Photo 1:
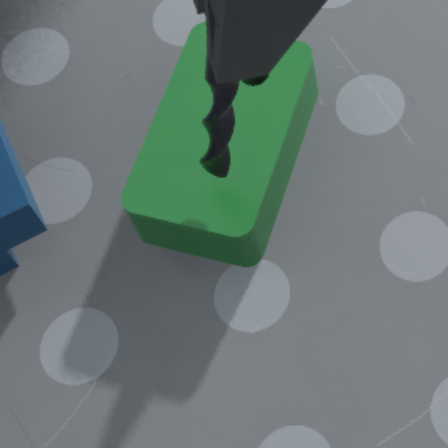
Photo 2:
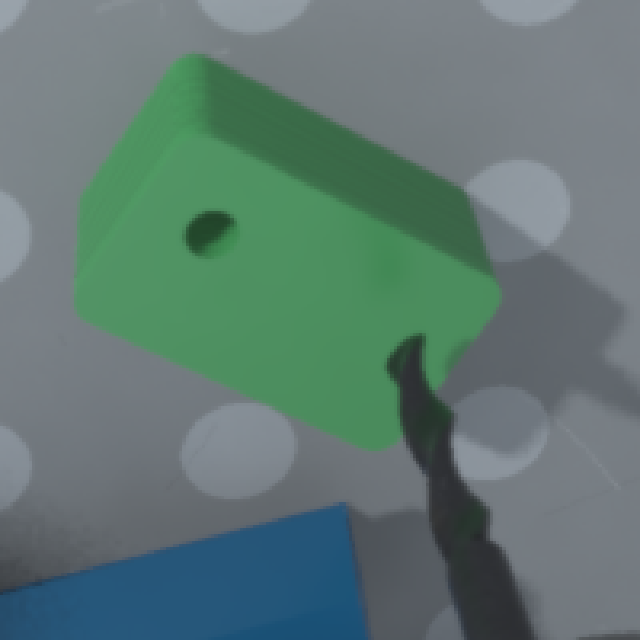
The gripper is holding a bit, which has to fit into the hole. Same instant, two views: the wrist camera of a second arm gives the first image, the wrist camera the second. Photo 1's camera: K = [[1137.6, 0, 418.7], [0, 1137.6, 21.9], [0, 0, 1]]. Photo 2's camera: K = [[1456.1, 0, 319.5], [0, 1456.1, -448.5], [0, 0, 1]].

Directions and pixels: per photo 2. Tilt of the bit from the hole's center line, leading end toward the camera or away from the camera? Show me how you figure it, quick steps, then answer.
If it were straight, the bit would be seen about 43° from end-on
It's seen about 33° from end-on
Its rear end leans 43 - 33 = 10° toward the camera, so its leading end points away from the camera
So: Away
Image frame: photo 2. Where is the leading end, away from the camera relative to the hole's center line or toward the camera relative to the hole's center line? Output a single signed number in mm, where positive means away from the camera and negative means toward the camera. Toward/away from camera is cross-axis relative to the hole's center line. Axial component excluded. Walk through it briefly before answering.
Photo 2: leading end at [405, 353], hole at [211, 234]
Photo 1: leading end at [214, 168], hole at [254, 72]
Let g be the gap along the axis, d the offset away from photo 2's camera, and s the offset to the right in photo 2
s ≈ 19.5 mm
In photo 2 it looks 14.7 mm out along the axis: 0.62 g + 0.78 d - 0.07 s = 14.7
In photo 1 it looks -11.7 mm across the axis (right is positive): -0.98 d + 0.2 s = -11.7
Solving: g = 5.9 mm, d = 15.9 mm
So: 15.9
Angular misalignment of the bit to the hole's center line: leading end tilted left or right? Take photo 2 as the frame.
Left
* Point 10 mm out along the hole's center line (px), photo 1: [248, 47]
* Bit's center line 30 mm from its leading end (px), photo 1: [221, 85]
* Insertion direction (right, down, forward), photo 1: [0.00, 0.54, 0.84]
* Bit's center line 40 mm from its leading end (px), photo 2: [494, 622]
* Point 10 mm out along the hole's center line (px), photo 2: [216, 298]
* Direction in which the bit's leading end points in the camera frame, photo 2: [-0.13, -0.04, 0.99]
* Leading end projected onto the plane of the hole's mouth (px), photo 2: [396, 315]
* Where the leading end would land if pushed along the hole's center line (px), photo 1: [218, 181]
